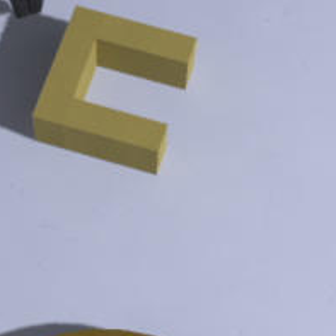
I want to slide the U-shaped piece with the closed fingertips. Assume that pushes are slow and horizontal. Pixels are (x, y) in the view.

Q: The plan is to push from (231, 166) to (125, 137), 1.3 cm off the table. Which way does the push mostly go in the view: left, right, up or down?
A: left

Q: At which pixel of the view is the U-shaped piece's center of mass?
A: (106, 87)

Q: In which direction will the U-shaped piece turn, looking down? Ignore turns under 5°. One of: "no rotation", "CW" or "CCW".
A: CW
